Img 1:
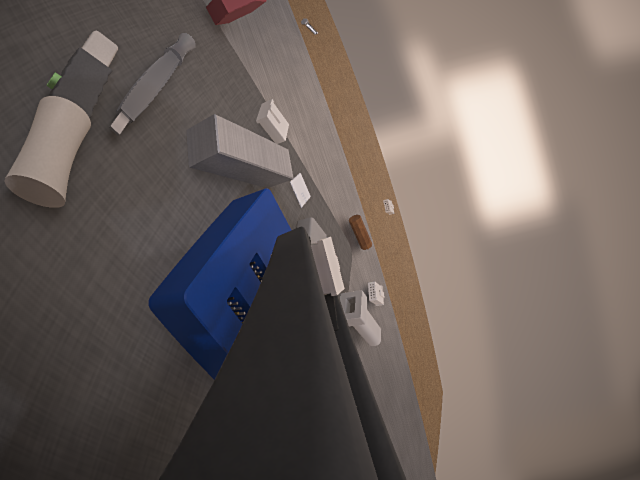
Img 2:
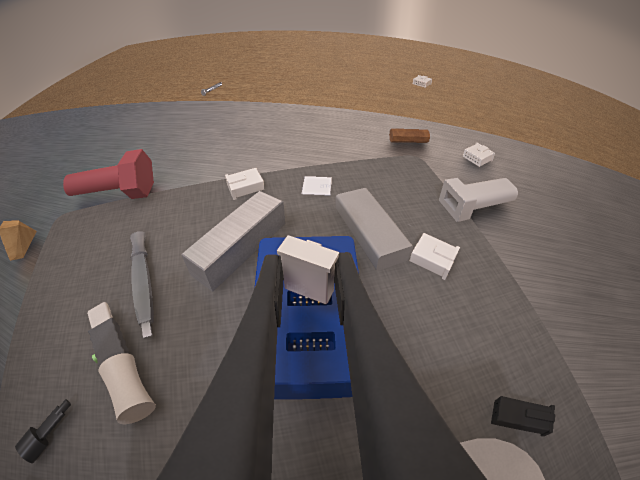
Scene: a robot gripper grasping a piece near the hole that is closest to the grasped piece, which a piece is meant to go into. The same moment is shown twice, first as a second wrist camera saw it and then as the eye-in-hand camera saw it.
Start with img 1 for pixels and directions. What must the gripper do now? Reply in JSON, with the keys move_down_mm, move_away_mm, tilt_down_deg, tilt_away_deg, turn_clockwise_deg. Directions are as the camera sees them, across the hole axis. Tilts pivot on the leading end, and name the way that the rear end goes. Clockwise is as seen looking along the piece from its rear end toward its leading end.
{"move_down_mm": -1.1, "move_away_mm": 1.6, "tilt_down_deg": 0, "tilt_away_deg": 0, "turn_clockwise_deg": -26}

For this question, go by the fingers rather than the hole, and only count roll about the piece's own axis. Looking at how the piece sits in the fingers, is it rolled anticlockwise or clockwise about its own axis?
clockwise
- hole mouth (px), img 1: (264, 276)
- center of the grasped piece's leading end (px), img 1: (280, 275)
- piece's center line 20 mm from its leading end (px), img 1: (328, 266)
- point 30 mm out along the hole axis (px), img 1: (333, 262)
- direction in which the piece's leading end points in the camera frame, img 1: [-0.89, 0.21, 0.41]
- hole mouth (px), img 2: (309, 297)
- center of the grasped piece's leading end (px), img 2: (309, 289)
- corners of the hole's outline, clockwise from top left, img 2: (287, 290), (331, 289), (332, 305), (286, 306)
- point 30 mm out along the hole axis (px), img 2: (307, 248)
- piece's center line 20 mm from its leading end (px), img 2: (308, 255)
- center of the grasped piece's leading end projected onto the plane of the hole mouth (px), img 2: (309, 301)
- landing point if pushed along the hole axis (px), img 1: (262, 279)
